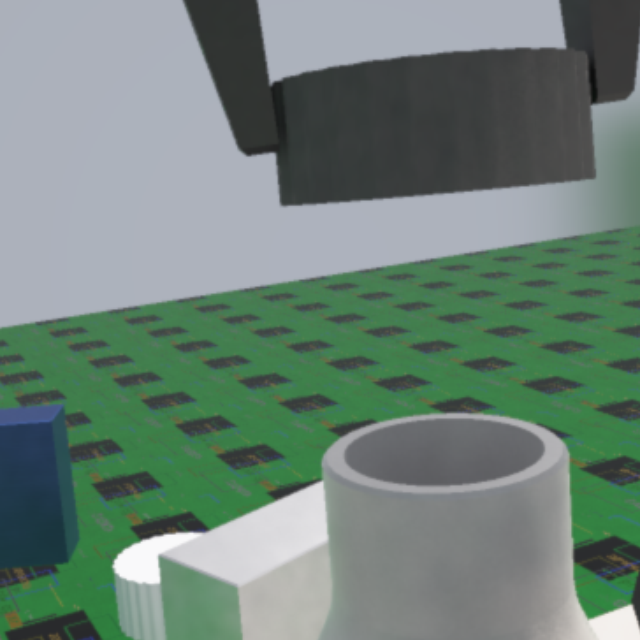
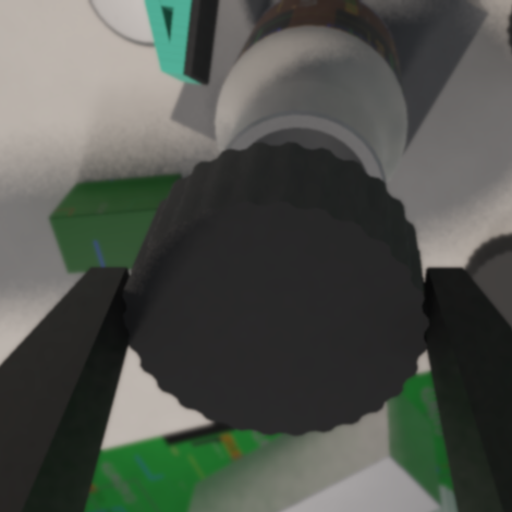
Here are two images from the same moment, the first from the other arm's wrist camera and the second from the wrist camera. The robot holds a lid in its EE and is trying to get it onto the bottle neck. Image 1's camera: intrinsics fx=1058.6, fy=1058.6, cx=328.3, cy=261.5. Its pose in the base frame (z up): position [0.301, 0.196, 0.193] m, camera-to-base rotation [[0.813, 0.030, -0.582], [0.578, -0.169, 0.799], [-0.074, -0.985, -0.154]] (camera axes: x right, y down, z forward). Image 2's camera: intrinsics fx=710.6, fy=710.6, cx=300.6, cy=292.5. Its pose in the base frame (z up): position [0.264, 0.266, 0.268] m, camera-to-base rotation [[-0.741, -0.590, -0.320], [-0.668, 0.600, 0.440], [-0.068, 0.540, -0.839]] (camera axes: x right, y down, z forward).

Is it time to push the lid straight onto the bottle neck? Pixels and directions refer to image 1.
No. Swing the lid's back end 5 degrees toward the camera, pivoting on its leading end. Move the lid 1.0 mm left and 5.4 mm away from the camera. Then push it straight on.
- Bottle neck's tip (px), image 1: (443, 449)
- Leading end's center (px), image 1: (435, 192)
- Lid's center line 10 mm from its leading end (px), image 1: (429, 111)
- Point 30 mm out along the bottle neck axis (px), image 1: (429, 228)
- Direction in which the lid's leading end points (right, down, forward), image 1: [0.09, 0.99, 0.07]
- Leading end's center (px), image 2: (283, 266)
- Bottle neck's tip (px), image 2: (299, 196)
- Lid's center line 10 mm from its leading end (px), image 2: (277, 310)
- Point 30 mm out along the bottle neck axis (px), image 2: (286, 279)
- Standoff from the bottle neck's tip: 35.3 mm
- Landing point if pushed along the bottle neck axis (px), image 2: (300, 169)
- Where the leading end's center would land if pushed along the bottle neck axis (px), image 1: (451, 462)
